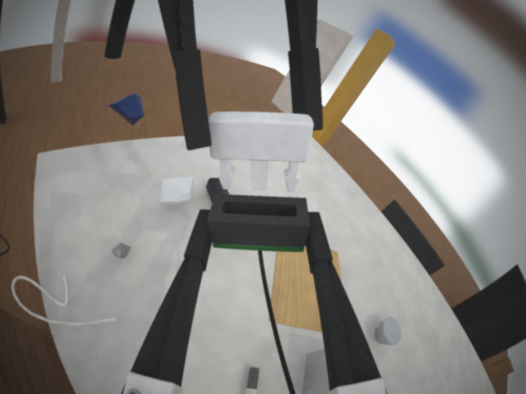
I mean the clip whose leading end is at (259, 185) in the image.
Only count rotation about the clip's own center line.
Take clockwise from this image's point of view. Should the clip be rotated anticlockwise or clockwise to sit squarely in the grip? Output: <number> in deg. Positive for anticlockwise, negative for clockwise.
24

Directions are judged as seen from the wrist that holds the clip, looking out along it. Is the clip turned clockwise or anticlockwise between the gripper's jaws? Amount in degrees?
24° clockwise

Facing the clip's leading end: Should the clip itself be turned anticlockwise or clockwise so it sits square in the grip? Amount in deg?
24° clockwise
